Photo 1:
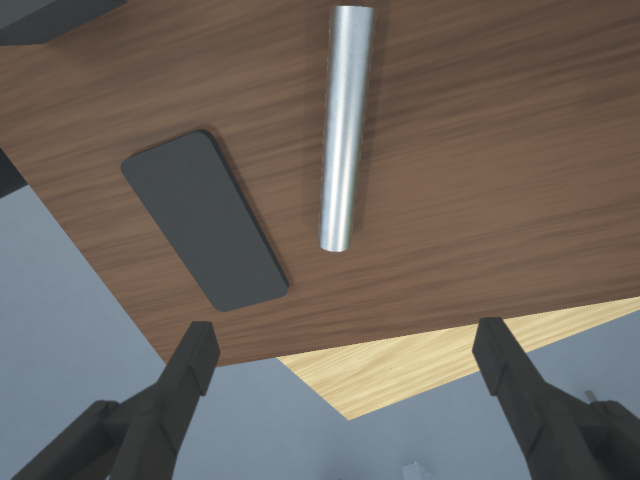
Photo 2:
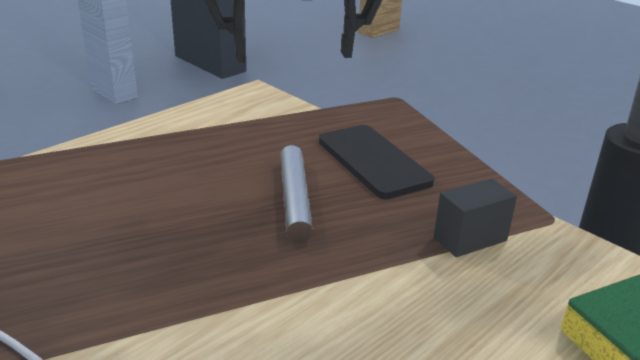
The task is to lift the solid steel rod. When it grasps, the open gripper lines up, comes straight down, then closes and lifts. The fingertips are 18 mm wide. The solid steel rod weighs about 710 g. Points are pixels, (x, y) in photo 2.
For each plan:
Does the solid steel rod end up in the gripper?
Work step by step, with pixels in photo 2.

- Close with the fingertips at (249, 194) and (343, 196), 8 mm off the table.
Way in: clear.
The fingers overlap it by 19 mm from their tips.
Width at the pads: 27 mm
Once gripped, the pads press on it head-on.
Weight: about 710 g
Center of mass: (295, 190), 3 mm horizontally from the middle of where it's gripped
The pads can hold that.
Answer: Yes.
